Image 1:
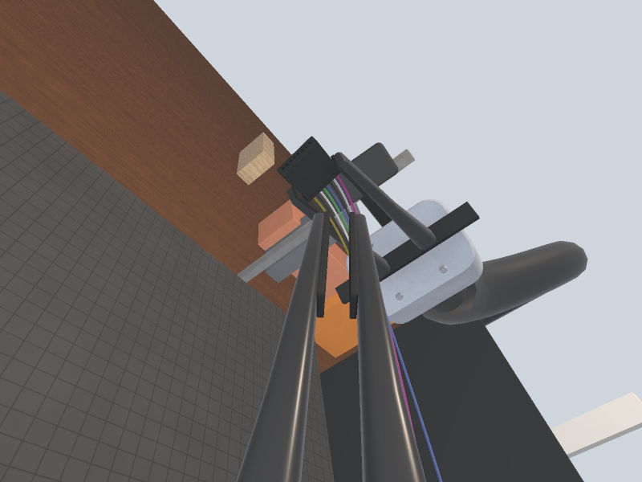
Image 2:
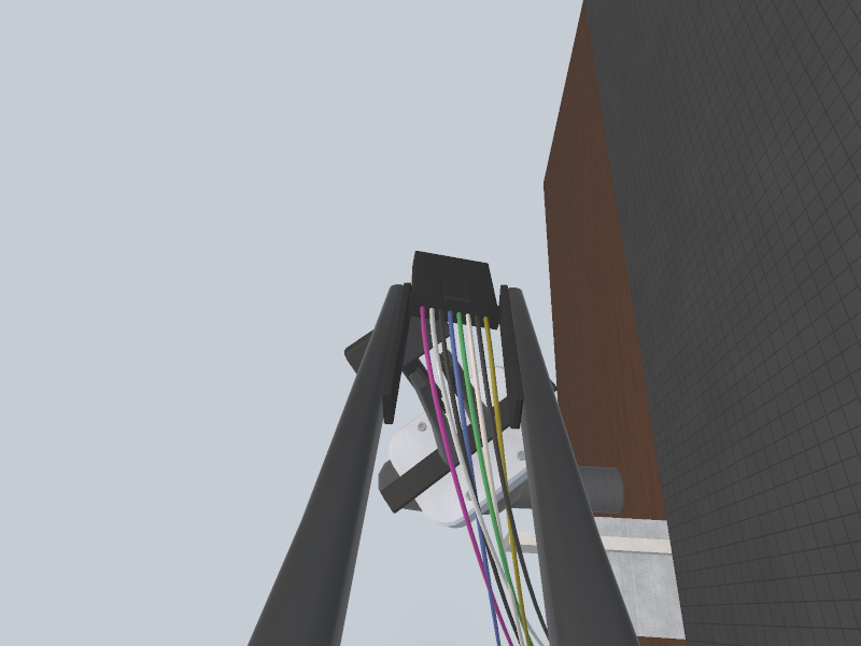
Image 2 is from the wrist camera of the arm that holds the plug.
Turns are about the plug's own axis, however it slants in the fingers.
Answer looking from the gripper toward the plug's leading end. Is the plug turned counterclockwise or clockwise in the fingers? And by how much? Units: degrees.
clockwise, 11°
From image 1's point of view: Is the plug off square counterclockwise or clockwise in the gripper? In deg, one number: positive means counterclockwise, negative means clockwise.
11
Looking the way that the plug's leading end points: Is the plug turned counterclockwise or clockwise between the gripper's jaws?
clockwise
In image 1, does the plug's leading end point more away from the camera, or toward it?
toward
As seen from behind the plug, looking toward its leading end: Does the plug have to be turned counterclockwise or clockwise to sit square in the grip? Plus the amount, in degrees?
counterclockwise, 11°
